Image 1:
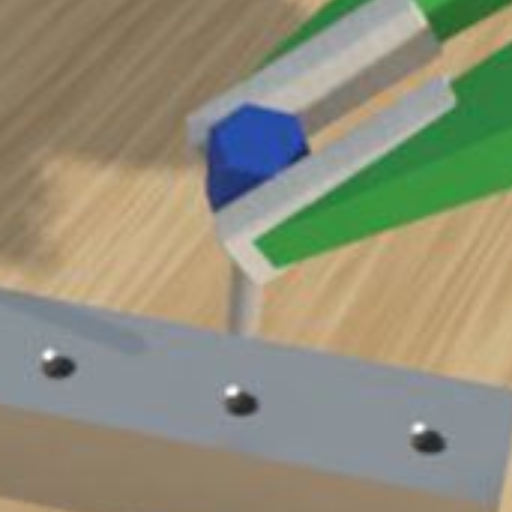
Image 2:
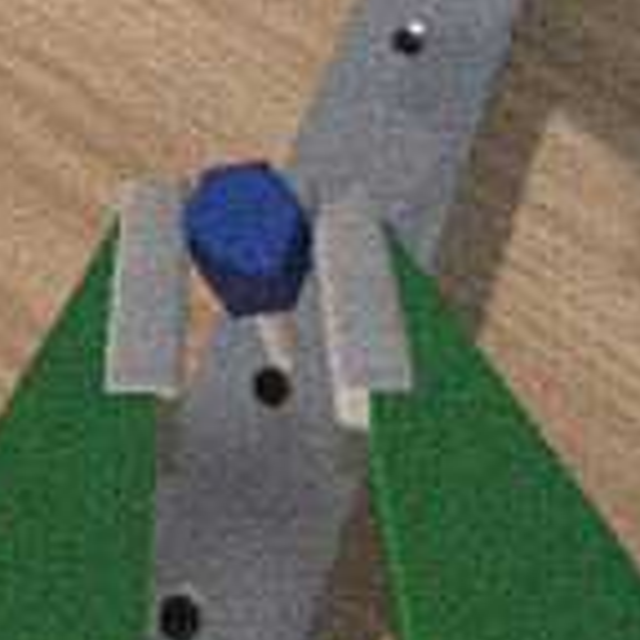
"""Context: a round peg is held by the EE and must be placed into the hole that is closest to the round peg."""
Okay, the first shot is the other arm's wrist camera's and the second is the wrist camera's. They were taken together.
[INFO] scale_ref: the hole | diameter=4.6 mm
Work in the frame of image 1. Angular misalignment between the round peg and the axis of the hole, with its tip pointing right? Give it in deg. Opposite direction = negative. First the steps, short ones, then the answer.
Tip at [241, 327]
30 mm back along its center line: [257, 162]
If it were straight, that would be at [251, 134]
The difference has a component of 8.0 px right
At about 8.69 px/mm, that's 8.0 / 8.69 = 0.9 mm
Its top leans asin(0.9 / 30) = 2° that way, so its tip points left
So: -2
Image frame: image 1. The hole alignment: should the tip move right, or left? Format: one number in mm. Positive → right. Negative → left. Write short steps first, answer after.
Tip at [241, 327], hole at [241, 401]
Gap along the axis ≈ 12.1 mm
Pushed straight in, it lands at [238, 394]
Its miss has a component of 2.9 px left
Scale that way ≈ 7.51 px/mm
Offset = 2.9 / 7.51 = 0.4 mm
So: 0.4
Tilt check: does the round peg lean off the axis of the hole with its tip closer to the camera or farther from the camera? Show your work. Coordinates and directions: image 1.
Tip at [241, 327]
30 mm back along its center line: [257, 162]
If it were straight, that would be at [251, 134]
The difference has a component of 24.5 px closer to the camera
At about 5.27 px/mm, that's 24.5 / 5.27 = 4.6 mm
Its top leans asin(4.6 / 30) = 9° that way, so its tip points farther from the camera
So: farther
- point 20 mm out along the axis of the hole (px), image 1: [246, 287]
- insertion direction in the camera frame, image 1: [-0.06, 0.67, 0.74]
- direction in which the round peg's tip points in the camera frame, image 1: [-0.09, 0.54, 0.83]
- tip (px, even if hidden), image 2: [286, 346]
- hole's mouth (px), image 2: [271, 384]
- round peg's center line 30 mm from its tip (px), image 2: [246, 232]
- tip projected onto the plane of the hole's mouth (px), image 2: [283, 383]
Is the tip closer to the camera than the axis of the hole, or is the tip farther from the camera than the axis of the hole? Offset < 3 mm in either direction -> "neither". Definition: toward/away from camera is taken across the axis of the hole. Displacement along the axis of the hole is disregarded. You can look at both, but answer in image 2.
neither
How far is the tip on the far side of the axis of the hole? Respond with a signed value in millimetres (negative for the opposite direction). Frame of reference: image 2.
0.3
